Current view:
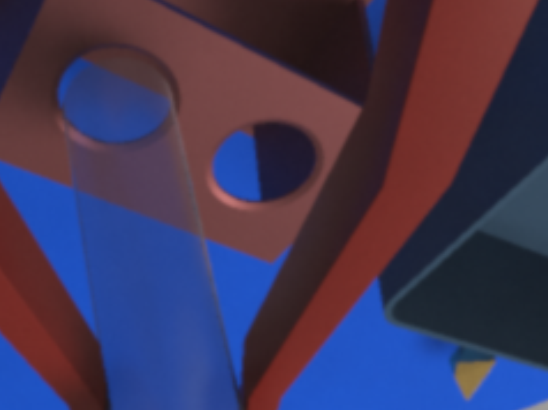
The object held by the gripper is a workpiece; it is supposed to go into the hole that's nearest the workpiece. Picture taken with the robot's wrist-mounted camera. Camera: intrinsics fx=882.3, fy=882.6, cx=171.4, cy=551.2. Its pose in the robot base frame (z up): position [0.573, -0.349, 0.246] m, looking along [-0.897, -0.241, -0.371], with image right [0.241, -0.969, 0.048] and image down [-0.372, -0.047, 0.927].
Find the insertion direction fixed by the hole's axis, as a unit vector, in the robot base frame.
[0.00, 0.00, -1.00]
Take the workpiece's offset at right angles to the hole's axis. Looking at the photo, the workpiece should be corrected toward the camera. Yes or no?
No
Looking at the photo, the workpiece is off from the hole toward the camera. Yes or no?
Yes
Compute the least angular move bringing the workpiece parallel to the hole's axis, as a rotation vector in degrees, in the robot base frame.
[-6, -4, 0]
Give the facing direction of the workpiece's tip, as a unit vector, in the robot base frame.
[-0.06, 0.10, -0.99]
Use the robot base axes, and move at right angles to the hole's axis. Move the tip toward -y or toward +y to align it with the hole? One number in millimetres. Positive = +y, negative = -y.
0
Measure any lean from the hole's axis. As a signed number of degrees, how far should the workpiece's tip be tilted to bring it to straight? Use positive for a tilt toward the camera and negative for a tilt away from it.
+2.3°
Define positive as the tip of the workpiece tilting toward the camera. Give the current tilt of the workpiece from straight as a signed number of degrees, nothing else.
-2.3
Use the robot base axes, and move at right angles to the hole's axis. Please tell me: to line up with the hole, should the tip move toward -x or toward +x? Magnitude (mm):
1 mm -x
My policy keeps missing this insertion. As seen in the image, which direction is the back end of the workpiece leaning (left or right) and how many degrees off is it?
Right, 6.3 degrees
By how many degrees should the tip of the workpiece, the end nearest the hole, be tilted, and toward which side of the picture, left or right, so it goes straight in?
6.3° to the right
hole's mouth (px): (115, 101)
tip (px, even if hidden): (116, 105)
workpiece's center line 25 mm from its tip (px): (130, 178)
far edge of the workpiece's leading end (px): (118, 147)
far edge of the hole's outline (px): (117, 147)
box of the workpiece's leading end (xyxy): [66, 59, 165, 147]
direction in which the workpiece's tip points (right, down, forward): [-0.16, -0.90, 0.40]
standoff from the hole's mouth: 3 mm
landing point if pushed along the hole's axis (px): (116, 97)
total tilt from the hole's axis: 6.7 deg
